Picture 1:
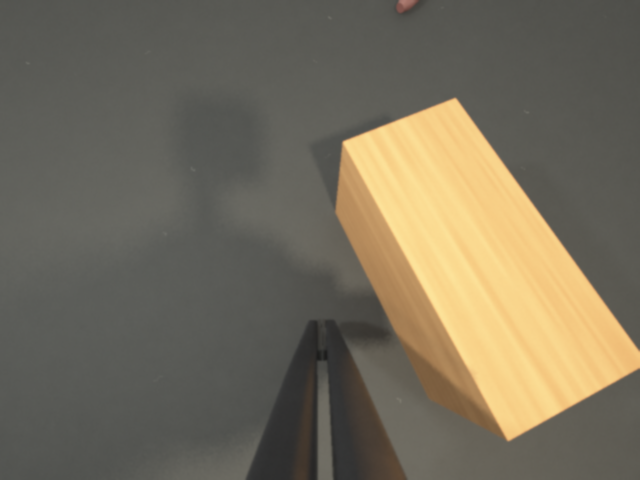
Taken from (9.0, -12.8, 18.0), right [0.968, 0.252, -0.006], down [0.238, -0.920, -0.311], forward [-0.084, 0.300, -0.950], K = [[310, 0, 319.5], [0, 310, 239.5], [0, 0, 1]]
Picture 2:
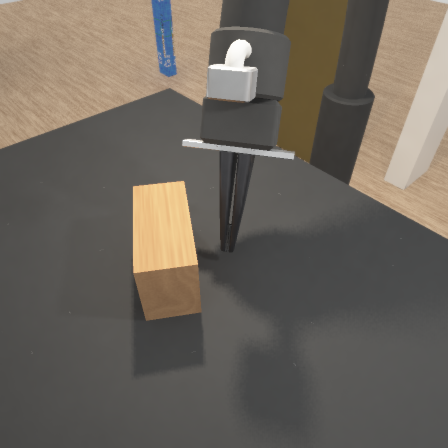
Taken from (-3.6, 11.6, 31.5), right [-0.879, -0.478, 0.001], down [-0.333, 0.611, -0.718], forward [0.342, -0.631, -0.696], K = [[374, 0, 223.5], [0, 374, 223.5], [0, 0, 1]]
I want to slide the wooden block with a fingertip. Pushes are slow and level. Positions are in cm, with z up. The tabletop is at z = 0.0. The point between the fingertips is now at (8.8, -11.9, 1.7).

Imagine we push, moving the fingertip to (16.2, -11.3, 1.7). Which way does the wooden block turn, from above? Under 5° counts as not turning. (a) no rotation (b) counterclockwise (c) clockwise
b

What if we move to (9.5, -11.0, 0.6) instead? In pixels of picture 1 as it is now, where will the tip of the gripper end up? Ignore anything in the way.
(337, 310)

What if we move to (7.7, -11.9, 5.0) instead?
(295, 312)
